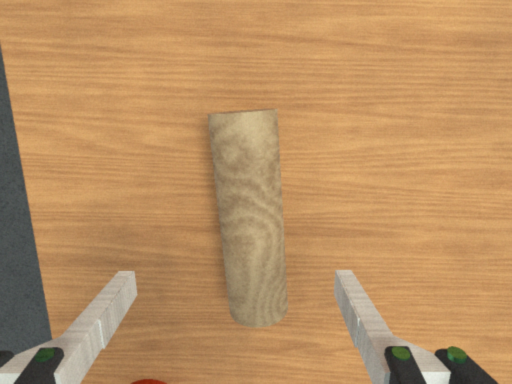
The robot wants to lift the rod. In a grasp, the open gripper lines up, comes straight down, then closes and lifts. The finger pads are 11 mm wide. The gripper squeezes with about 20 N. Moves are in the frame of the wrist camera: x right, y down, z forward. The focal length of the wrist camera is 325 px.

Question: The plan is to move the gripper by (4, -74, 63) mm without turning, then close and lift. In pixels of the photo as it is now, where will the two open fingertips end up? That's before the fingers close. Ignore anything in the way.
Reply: (180, 135) and (316, 134)

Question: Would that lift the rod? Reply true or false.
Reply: true
